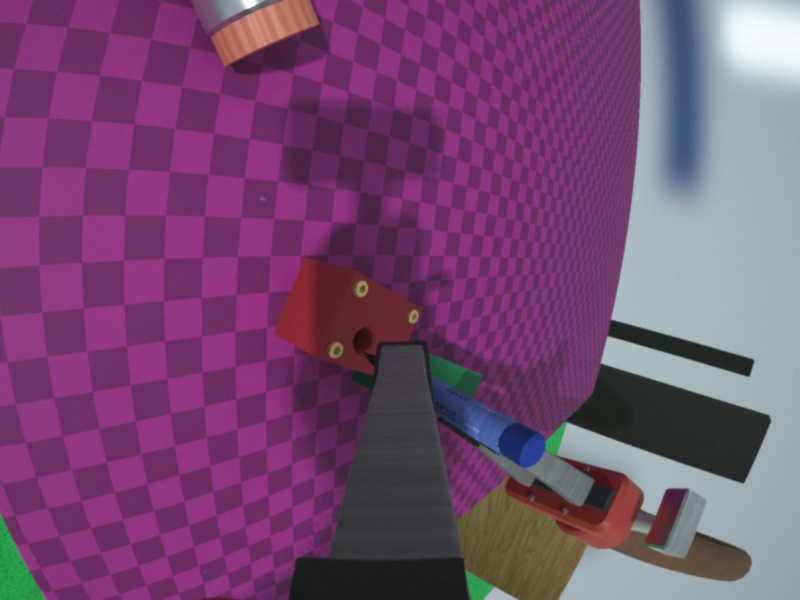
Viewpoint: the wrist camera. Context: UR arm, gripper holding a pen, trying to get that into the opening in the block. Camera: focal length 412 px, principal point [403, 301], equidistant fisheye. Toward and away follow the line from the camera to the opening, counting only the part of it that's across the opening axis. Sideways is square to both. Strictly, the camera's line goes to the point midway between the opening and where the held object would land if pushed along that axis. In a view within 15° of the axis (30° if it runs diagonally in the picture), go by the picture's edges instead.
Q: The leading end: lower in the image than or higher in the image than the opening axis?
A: Lower
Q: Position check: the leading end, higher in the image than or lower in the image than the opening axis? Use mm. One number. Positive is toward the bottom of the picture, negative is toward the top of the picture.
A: 4.8
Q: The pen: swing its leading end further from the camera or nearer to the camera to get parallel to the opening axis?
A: Nearer
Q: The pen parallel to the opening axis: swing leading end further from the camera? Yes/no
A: No
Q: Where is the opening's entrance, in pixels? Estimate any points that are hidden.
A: [364, 341]
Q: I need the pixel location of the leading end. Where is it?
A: [363, 353]
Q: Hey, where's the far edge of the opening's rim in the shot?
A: [372, 344]
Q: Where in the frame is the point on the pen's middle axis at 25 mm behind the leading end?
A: [394, 372]
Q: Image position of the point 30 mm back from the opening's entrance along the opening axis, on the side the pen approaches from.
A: [418, 364]
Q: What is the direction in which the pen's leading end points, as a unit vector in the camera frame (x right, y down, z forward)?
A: [-0.53, -0.17, 0.83]
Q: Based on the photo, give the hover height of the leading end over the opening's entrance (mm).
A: 2.4
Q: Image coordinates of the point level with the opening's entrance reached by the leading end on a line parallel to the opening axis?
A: [360, 351]
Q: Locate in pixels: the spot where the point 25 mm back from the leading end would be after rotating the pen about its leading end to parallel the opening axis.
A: [409, 373]
